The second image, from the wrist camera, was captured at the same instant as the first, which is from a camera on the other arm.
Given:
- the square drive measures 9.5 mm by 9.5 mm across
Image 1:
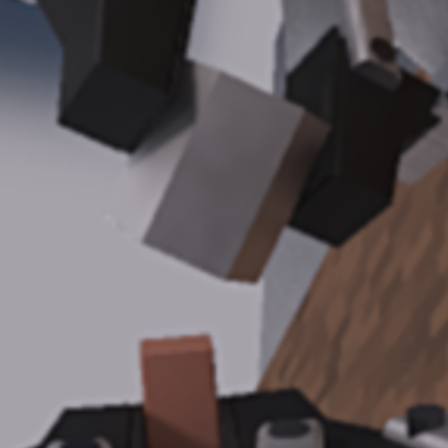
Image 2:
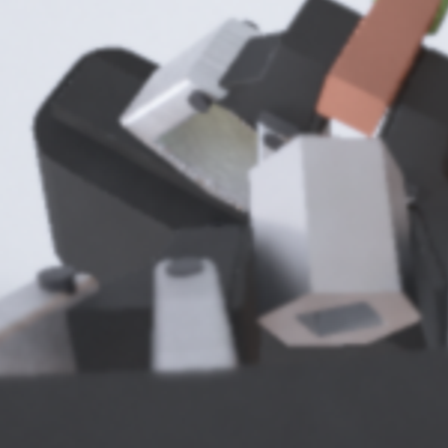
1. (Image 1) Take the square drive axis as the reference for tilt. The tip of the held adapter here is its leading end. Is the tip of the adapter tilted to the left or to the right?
The tip is tilted to the left.
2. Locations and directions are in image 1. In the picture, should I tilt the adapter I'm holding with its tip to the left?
No
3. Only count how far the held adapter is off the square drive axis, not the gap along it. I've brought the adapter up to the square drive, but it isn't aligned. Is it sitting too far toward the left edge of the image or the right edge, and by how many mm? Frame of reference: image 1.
The right edge, 1.6 mm
